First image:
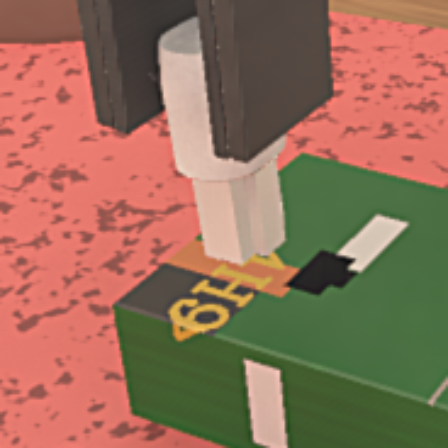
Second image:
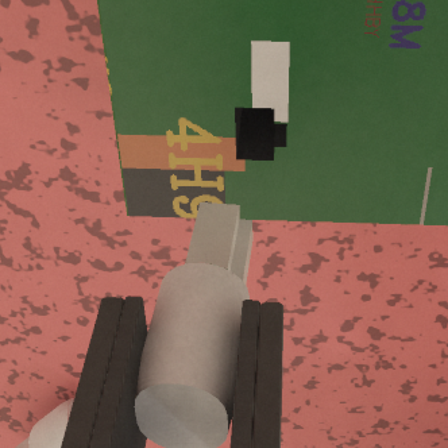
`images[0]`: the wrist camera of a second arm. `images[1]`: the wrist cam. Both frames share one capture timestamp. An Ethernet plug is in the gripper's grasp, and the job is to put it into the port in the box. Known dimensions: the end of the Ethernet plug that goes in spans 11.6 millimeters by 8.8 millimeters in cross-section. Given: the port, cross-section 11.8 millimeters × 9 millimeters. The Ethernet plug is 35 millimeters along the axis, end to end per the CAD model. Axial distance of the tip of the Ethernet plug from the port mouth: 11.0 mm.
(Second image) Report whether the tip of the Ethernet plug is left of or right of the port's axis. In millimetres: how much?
Left, 4.1 mm
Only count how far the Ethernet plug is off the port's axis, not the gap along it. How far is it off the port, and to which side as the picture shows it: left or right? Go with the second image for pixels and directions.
4.1 mm to the left
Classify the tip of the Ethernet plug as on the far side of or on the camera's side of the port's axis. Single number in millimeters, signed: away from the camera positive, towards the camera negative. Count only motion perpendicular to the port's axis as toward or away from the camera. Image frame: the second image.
12.0
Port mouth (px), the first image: (320, 272)
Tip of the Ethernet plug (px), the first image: (246, 242)
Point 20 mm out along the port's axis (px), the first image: (312, 165)
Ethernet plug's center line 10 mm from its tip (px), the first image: (237, 185)
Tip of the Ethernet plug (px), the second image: (221, 227)
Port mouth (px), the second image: (254, 134)
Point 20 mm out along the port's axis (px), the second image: (247, 218)
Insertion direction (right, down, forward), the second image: [0.04, -0.54, 0.84]
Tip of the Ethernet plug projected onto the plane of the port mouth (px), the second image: (226, 182)
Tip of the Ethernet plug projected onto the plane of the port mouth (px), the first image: (252, 301)
